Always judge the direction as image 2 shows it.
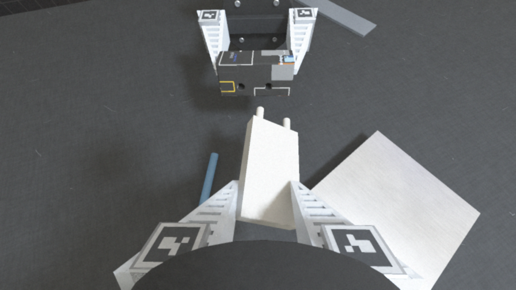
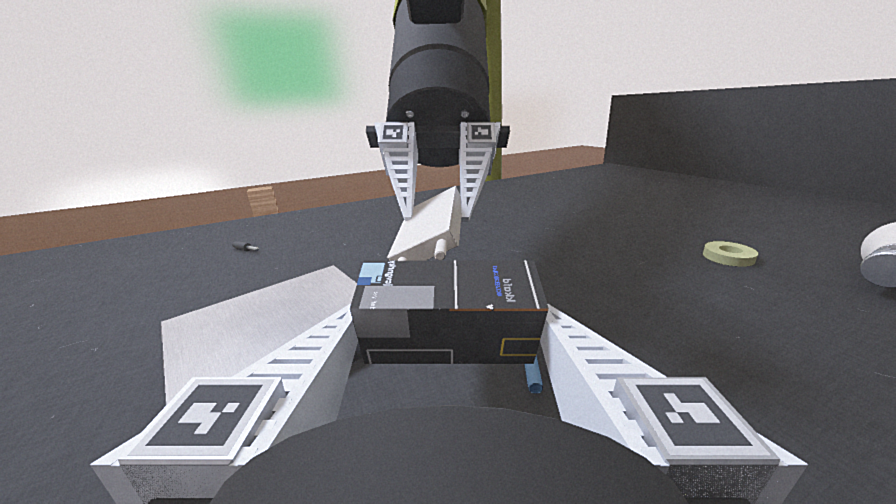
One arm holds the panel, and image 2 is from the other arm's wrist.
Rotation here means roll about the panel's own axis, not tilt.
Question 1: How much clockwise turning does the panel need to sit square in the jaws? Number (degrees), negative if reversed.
28
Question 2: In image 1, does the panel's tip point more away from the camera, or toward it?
Away
